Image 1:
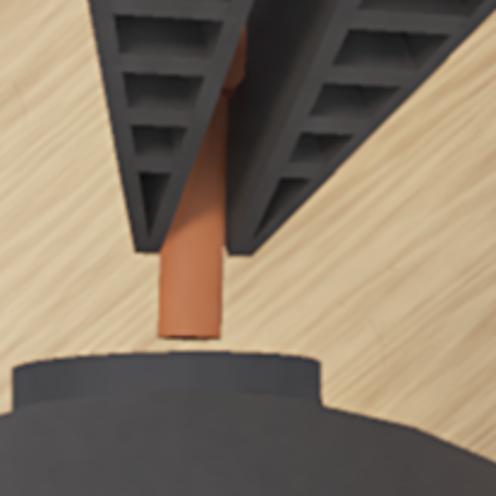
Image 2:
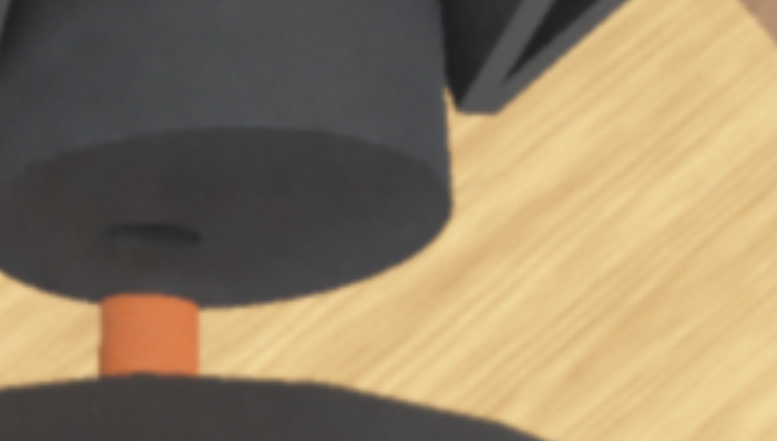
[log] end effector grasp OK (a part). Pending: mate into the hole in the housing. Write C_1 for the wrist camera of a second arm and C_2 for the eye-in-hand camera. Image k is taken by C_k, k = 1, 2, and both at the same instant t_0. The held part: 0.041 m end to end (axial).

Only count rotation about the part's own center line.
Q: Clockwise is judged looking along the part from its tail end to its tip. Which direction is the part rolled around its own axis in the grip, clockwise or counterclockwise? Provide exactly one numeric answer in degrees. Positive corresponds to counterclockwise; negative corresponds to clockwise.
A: -14
